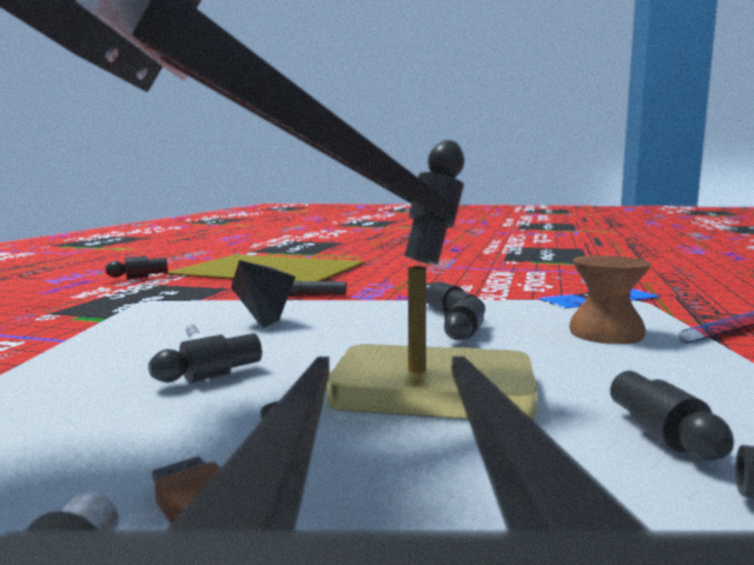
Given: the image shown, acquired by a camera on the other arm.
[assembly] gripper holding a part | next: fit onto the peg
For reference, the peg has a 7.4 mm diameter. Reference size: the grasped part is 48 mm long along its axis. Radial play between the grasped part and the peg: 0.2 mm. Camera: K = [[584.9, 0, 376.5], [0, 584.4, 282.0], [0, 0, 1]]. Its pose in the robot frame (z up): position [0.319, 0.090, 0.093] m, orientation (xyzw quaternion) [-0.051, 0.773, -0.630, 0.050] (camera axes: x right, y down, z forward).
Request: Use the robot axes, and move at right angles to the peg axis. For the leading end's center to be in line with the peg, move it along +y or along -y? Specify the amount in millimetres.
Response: Unclear from this view: probably between 6.0 mm -y and 5.0 mm +y. A closer look or another angle would help.
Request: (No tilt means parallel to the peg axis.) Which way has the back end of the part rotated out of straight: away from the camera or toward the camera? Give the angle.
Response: Away from the camera, 15°
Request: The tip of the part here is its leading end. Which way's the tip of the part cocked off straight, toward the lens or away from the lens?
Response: Toward
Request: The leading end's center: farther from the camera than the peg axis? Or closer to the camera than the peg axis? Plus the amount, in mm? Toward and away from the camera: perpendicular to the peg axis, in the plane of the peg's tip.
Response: Can't tell exactly from this view: probably between 3.0 mm closer and 8.0 mm farther. I'd look again from closer, or from another side.
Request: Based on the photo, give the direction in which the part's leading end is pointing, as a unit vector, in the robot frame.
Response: [0.22, 0.26, -0.94]
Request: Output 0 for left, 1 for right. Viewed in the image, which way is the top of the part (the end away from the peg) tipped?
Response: 1
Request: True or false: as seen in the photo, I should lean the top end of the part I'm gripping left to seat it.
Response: True
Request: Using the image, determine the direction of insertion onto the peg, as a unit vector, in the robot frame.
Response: [0.00, 0.00, -1.00]
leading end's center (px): [421, 260]
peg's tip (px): [417, 267]
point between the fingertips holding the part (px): [447, 214]
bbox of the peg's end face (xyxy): [407, 266, 426, 269]
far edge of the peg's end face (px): [417, 266]
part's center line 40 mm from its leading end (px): [445, 162]
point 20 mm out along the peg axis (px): [417, 215]
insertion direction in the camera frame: [0.01, 0.98, 0.20]
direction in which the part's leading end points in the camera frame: [-0.25, 0.97, -0.04]
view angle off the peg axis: 80°
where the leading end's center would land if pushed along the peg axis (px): [420, 266]
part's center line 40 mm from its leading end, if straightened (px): [421, 155]
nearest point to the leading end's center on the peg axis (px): [417, 261]
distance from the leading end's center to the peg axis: 2.3 mm
